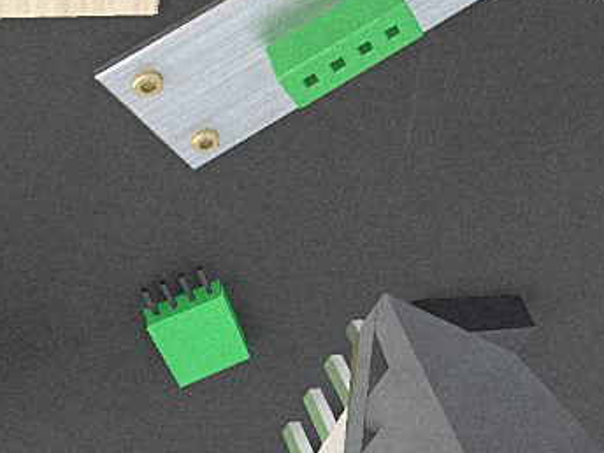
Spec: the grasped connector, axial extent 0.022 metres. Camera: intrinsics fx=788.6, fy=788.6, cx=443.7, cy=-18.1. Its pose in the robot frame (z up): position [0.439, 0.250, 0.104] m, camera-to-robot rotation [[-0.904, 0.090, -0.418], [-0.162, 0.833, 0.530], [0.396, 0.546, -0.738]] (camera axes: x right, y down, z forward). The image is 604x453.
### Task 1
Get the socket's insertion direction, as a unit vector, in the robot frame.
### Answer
[0.00, 0.00, -1.00]
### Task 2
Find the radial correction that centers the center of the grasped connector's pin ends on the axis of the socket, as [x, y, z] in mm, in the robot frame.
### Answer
[-18.3, -5.8, 0.0]
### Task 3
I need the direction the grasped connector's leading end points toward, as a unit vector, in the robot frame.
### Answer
[0.12, 0.07, -0.99]
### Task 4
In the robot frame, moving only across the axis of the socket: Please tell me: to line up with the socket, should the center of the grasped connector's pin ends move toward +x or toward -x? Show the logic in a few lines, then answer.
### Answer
Move to the right ≈ 19.1 mm, along [-0.94, -0.34, 0.00]
Move away from the viewer ≈ 0.7 mm, along [-0.34, 0.94, 0.00]
x: 19.1 × -0.94 + 0.7 × -0.34 = -18.2 mm
=> -x
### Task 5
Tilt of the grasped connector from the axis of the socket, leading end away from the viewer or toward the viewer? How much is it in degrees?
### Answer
Away, 2 degrees
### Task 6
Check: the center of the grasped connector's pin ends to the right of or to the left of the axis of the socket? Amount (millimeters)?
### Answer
Left, 19.1 mm
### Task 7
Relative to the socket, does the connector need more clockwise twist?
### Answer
Yes.
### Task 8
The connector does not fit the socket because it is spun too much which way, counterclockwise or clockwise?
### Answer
counterclockwise
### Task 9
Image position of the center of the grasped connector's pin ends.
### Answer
[321, 377]
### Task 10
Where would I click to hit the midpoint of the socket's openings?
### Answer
[352, 57]
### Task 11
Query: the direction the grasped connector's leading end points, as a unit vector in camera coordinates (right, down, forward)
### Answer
[-0.51, -0.47, 0.72]
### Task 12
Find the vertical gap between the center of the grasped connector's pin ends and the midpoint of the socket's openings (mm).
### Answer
46.8 mm
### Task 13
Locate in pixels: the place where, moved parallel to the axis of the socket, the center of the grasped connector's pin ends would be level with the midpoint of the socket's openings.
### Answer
[237, 101]
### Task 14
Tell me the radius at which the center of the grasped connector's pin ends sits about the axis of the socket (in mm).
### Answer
19.1 mm
